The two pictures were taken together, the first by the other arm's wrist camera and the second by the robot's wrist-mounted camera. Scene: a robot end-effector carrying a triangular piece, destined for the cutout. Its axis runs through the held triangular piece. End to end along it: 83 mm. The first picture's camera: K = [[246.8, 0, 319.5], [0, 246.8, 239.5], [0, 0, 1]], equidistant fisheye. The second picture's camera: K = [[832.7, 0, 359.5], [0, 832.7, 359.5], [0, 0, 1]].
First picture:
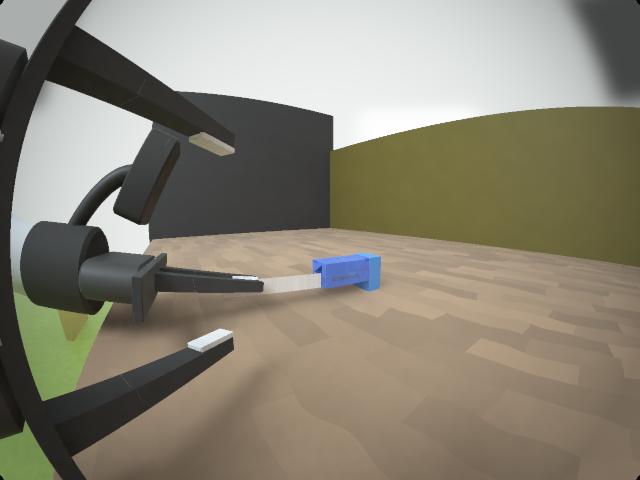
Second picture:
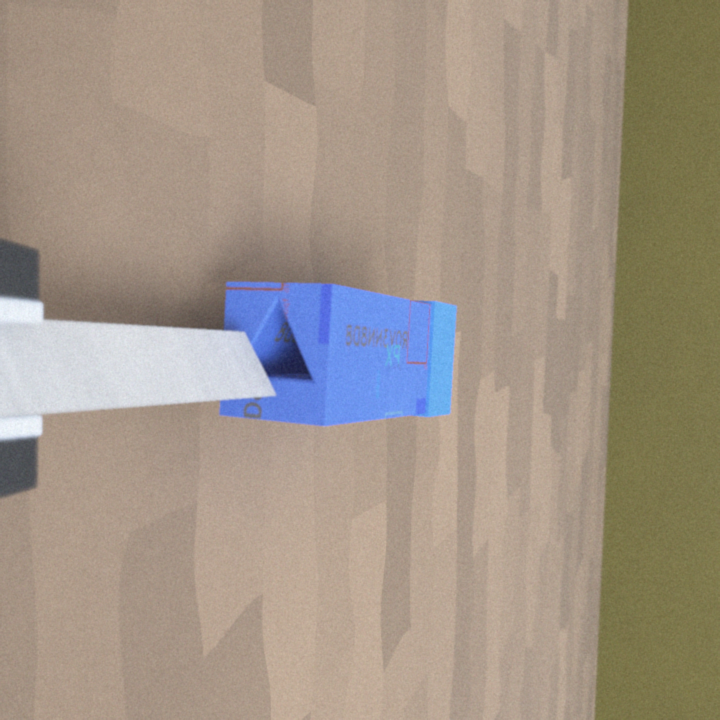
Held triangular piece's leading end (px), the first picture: (318, 279)
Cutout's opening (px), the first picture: (319, 273)
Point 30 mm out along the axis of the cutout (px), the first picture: (287, 277)
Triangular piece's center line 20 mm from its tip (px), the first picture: (297, 281)
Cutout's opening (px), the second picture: (274, 351)
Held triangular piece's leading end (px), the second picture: (244, 374)
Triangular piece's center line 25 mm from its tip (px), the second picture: (155, 376)
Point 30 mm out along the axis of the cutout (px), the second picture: (164, 347)
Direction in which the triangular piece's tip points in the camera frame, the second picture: [0.40, 0.00, 0.92]
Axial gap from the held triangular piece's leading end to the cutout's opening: 2.6 mm
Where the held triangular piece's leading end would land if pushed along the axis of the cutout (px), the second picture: (252, 373)
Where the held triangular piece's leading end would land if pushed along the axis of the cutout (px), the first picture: (321, 279)

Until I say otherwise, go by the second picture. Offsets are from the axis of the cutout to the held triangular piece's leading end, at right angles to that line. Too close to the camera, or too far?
Too far.

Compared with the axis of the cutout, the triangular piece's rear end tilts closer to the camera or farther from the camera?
Closer

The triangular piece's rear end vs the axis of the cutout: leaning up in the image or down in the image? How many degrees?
1 degree down

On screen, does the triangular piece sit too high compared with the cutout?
No

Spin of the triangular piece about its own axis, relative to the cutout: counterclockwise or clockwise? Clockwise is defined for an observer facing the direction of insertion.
Counterclockwise

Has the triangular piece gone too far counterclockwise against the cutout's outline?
Yes

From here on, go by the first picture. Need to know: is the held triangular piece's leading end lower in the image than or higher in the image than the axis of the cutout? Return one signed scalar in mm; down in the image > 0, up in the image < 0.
+5.2
